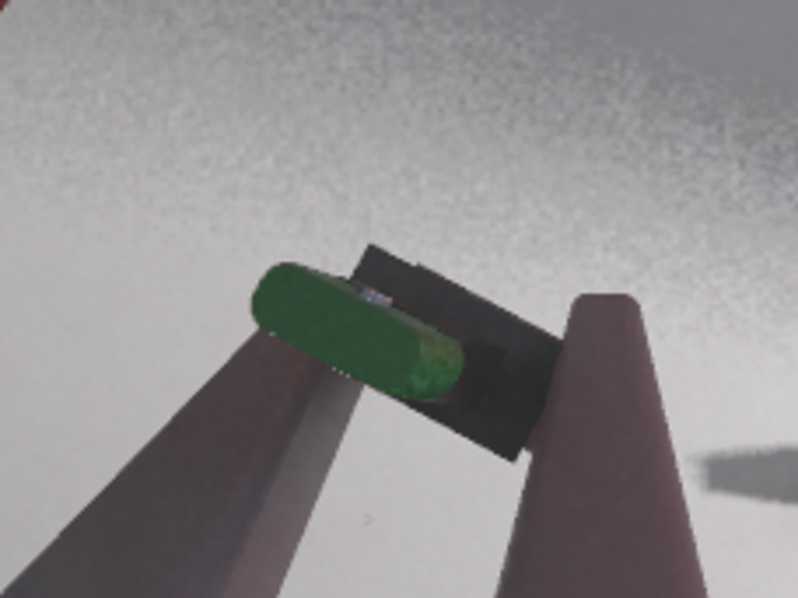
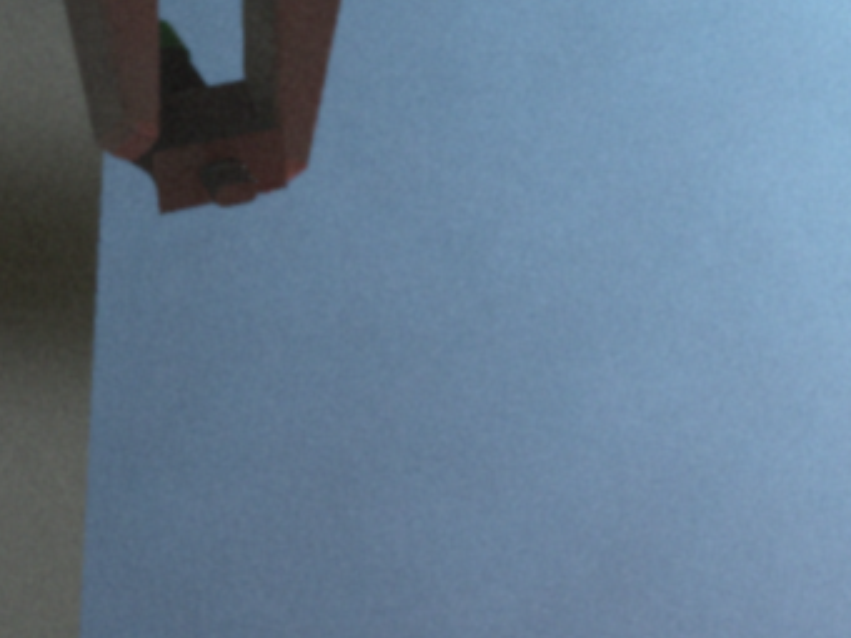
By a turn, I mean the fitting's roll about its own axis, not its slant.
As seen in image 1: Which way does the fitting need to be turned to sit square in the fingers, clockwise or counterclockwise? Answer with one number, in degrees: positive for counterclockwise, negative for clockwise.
28
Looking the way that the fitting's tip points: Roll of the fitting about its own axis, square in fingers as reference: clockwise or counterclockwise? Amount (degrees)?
clockwise, 28°
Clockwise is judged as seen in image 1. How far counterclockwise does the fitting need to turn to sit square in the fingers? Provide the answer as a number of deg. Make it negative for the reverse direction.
28
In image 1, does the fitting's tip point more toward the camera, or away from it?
away
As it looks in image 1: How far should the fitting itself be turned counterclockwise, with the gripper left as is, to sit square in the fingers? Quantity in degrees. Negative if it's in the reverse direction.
28
